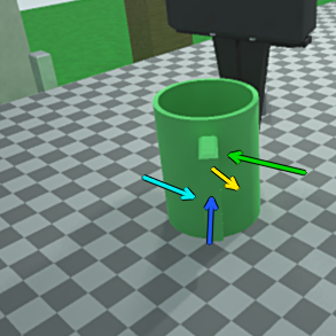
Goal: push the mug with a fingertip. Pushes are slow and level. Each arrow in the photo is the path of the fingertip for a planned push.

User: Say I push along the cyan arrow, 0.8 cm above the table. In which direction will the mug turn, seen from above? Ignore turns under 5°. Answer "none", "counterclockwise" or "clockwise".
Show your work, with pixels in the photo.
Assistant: The push goes from (144, 177) to (192, 196).
In the photo, it goes mostly right.
The center of mass is at (211, 167). Projected to the push's height, it's at (214, 205).
The push's line passes through the center of mass.
Pushing right, through the center of mass, slides it with almost no turn.
Answer: none
